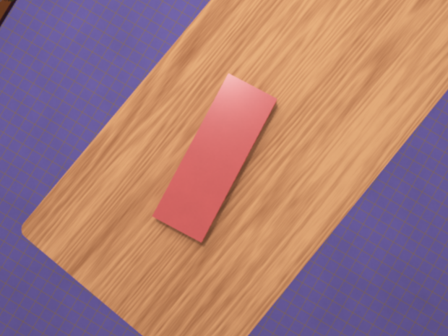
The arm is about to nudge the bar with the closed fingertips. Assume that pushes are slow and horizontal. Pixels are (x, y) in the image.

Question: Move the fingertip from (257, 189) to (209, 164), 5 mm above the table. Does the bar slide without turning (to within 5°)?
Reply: No
